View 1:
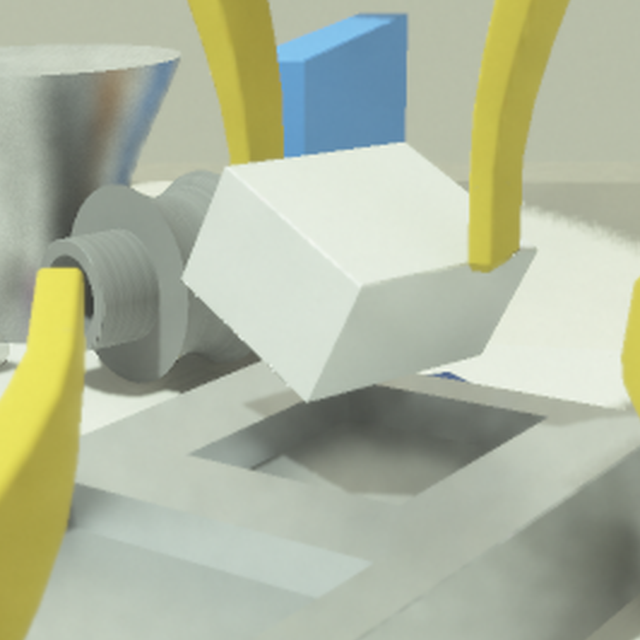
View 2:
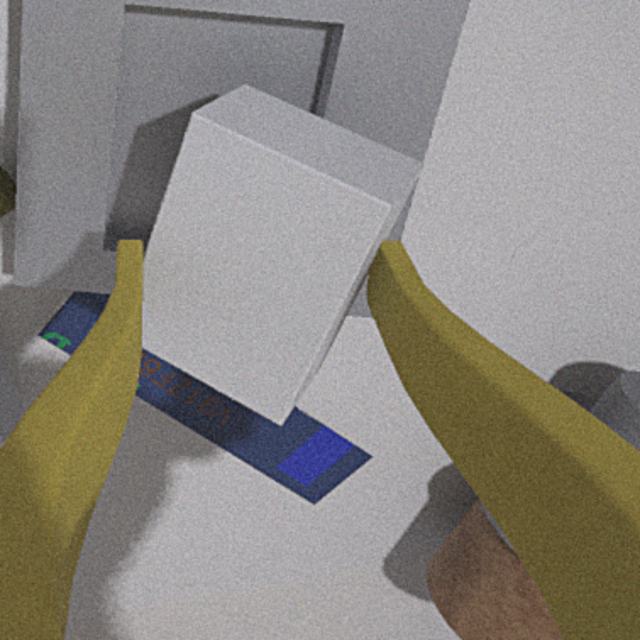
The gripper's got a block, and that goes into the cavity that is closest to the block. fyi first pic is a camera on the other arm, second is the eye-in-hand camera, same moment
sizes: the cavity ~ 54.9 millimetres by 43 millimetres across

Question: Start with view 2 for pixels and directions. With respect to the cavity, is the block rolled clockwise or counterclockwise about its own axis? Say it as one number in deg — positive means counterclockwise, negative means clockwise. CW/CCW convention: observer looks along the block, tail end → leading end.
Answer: -10.7
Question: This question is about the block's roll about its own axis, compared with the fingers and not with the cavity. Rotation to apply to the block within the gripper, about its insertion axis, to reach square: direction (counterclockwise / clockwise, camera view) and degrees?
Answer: counterclockwise, 17.8°
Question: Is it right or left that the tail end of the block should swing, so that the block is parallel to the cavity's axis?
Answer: Right
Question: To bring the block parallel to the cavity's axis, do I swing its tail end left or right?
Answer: Right
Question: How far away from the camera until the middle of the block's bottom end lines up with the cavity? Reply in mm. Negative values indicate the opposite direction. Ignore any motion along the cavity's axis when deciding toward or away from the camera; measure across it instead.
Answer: -14.4
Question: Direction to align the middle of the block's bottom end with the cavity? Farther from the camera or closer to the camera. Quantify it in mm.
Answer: 14.4 mm closer
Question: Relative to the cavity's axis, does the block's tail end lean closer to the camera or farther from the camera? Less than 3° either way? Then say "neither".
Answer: Closer
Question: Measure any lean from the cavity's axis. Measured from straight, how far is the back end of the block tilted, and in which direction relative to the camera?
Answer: 13.2°, toward the camera
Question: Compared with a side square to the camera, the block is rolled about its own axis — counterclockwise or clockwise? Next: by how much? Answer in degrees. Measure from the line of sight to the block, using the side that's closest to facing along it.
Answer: 20.1° counterclockwise
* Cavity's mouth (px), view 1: (371, 435)
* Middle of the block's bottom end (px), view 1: (332, 319)
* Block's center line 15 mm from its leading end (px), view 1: (362, 255)
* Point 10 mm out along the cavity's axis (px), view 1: (372, 382)
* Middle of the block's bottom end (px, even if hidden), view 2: (285, 231)
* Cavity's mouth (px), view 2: (214, 145)
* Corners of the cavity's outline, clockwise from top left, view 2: (124, 3), (344, 23), (291, 267), (102, 250)
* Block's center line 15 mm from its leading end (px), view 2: (258, 257)
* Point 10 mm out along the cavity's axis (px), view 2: (217, 164)
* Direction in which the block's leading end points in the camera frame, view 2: [0.49, -0.39, 0.78]
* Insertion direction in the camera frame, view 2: [0.05, -0.53, 0.85]
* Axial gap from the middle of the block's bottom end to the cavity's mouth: 17.4 mm
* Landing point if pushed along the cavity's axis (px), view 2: (275, 194)
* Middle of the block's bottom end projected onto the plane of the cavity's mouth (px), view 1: (331, 407)
